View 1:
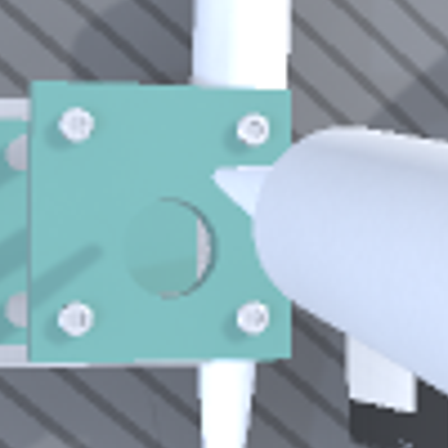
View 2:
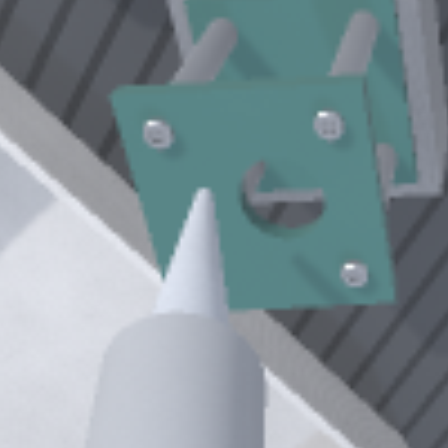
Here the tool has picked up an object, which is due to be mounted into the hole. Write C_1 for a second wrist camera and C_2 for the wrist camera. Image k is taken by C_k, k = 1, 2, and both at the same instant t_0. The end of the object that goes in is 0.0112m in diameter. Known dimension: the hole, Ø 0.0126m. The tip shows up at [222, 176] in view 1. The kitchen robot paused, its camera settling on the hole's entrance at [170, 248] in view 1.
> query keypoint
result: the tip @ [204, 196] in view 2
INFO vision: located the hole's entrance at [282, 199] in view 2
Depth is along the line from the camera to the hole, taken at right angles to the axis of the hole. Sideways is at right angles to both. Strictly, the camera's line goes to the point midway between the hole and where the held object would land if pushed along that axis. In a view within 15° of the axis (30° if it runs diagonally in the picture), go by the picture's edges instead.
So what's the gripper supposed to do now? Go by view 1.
Swing the object's tail end 8.2° toward the top of the picture and 3.6° away from the viewer, pivoting on its tip. Move the object 0.80 cm toward the bottom of the picture and 0.58 cm toward the viewer. Then slide it straight in.
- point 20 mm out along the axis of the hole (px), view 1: [213, 245]
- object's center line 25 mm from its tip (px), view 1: [277, 197]
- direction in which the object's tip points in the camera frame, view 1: [-0.26, -0.18, 0.95]
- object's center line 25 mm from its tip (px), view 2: [195, 282]
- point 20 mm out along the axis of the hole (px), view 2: [258, 259]
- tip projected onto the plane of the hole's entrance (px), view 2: [216, 173]
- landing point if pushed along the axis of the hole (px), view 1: [204, 180]
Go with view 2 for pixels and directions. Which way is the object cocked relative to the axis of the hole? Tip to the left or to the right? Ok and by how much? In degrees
8.5° left
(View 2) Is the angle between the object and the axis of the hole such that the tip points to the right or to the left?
left
